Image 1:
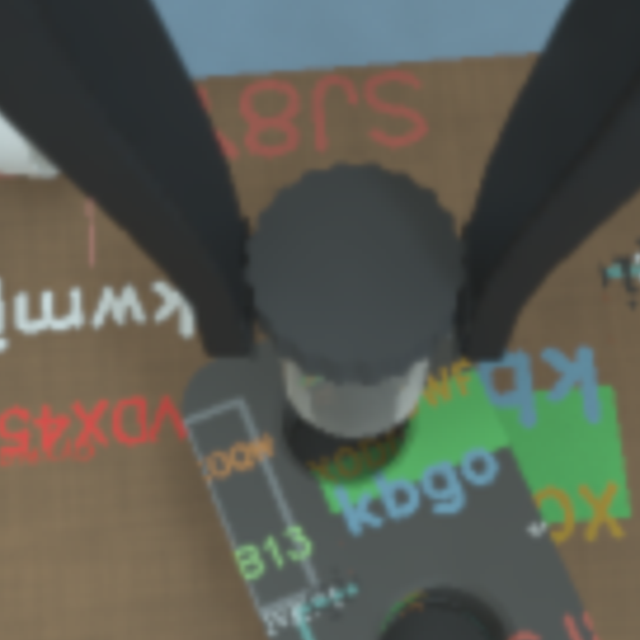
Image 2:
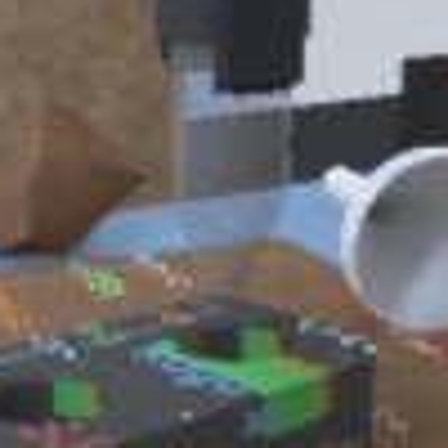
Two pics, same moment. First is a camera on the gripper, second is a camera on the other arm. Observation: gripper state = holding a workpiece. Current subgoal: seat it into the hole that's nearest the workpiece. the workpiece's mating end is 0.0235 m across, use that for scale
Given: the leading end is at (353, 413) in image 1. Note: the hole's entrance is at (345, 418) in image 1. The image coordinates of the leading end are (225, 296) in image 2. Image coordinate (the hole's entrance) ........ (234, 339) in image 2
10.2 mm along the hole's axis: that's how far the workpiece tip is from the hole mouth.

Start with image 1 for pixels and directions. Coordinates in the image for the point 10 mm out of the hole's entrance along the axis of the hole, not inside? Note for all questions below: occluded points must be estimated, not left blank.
(345, 400)
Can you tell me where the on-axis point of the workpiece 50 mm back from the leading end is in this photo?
(355, 290)
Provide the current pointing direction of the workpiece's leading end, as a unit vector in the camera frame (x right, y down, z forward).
[-0.01, 0.22, 0.97]
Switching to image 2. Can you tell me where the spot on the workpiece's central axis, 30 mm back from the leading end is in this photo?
(229, 149)
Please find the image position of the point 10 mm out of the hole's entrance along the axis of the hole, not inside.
(234, 294)
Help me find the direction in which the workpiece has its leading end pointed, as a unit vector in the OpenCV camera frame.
[0.02, 0.90, 0.43]
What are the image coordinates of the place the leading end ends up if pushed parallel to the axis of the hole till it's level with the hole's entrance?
(225, 343)
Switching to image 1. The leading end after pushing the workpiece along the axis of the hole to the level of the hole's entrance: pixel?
(353, 431)
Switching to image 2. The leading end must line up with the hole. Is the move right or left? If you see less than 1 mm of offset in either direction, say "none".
right
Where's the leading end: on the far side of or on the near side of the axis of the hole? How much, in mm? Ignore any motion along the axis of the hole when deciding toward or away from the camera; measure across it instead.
near side, 2.4 mm
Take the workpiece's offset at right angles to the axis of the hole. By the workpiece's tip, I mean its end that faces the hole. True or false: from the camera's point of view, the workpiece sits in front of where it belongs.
True
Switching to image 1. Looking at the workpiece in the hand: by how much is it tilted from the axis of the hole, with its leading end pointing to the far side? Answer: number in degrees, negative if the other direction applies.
-1
